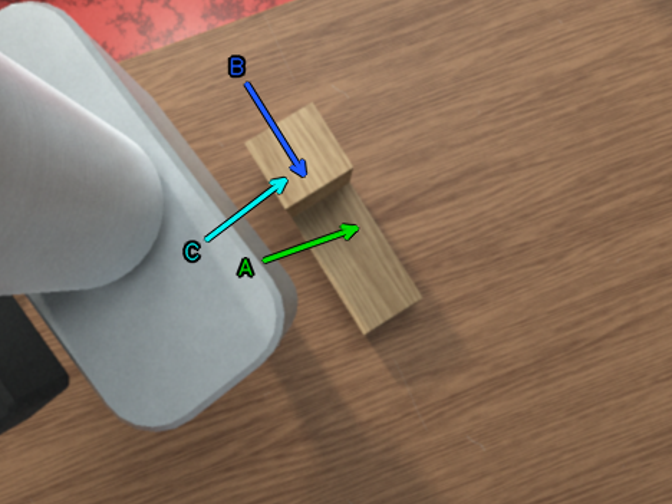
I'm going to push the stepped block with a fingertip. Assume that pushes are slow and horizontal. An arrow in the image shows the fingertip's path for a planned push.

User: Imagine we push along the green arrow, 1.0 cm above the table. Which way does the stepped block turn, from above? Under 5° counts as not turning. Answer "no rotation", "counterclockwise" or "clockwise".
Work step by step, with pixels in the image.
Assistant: The push goes from (264, 260) to (355, 228).
In the image, it goes mostly right.
The center of mass is at (323, 203).
The push's line passes below the center of mass.
Pushing right, below the center of mass, turns it counterclockwise.
Answer: counterclockwise
